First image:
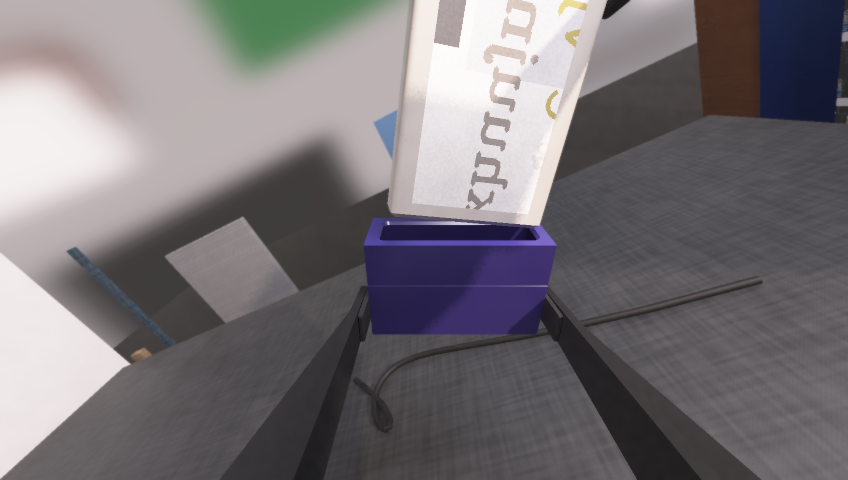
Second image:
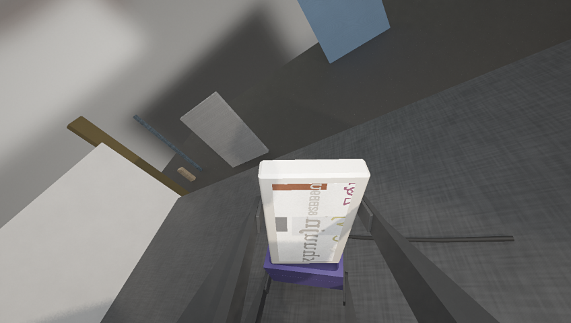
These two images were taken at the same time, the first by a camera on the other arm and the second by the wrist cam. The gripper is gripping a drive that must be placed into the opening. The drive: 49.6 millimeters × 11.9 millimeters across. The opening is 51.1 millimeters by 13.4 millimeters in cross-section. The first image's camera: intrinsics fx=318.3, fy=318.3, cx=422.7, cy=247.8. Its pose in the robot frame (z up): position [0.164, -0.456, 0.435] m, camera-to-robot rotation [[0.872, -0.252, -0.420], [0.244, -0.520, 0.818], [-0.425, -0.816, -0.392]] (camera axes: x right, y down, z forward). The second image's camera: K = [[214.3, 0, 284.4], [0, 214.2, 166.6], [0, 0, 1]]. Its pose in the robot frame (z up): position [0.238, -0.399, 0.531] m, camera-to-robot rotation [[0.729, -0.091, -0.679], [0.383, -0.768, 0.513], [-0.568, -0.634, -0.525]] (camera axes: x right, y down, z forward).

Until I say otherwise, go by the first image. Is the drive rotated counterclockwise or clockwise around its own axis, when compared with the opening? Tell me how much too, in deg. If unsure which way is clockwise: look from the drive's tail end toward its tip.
counterclockwise, 10°
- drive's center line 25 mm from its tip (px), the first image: (479, 138)
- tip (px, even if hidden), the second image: (304, 256)
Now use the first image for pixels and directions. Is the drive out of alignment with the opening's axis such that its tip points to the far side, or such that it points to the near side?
near side
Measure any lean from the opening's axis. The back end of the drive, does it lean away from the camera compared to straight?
Yes
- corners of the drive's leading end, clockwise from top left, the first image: (391, 207), (521, 219), (534, 228), (394, 216)
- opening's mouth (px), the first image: (456, 230)
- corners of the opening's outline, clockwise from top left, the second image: (273, 245), (337, 251), (337, 270), (269, 262)
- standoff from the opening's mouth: 4.7 mm
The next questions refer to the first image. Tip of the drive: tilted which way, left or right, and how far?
8° to the left
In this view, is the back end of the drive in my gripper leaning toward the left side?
No
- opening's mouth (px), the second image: (303, 257)
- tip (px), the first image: (463, 218)
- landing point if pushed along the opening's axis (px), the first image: (462, 231)
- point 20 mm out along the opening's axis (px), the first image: (460, 171)
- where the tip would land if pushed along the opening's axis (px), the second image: (305, 258)
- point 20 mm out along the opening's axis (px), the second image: (299, 246)
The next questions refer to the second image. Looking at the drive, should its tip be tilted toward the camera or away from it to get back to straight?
away
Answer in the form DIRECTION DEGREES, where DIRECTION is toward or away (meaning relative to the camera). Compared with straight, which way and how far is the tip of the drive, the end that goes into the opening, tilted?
toward 2
